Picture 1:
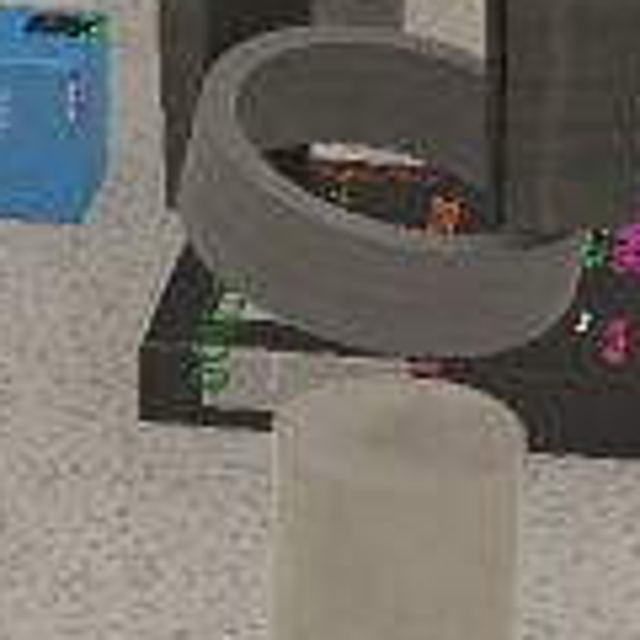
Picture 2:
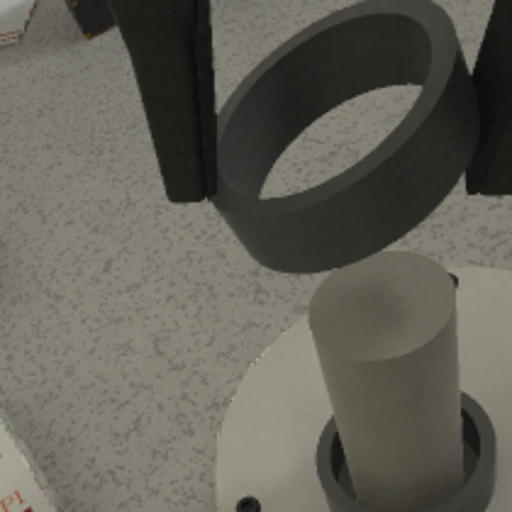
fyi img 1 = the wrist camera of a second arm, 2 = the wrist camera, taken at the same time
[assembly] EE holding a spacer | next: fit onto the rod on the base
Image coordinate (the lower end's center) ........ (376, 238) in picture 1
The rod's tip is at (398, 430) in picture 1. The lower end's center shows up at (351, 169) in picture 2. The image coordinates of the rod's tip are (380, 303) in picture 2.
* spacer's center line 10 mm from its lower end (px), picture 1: (400, 151)
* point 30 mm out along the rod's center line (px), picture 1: (409, 154)
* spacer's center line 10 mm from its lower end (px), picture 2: (323, 115)
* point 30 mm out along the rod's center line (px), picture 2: (355, 150)
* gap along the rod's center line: 23.1 mm
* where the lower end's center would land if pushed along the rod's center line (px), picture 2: (370, 282)
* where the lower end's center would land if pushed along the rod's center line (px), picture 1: (369, 450)

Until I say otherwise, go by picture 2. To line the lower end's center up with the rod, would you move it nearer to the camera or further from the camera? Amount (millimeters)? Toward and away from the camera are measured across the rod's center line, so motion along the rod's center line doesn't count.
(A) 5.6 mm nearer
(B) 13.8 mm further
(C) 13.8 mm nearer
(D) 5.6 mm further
A

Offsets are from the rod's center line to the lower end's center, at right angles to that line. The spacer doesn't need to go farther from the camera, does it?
No, it doesn't.

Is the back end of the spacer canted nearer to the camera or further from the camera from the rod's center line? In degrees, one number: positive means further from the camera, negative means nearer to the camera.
-0.6

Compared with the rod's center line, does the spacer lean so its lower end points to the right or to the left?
right

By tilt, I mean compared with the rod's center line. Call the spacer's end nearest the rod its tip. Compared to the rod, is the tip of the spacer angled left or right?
Right.

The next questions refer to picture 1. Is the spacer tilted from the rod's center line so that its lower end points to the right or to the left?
left

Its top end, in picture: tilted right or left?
right

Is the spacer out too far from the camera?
No

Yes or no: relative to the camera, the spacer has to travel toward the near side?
No
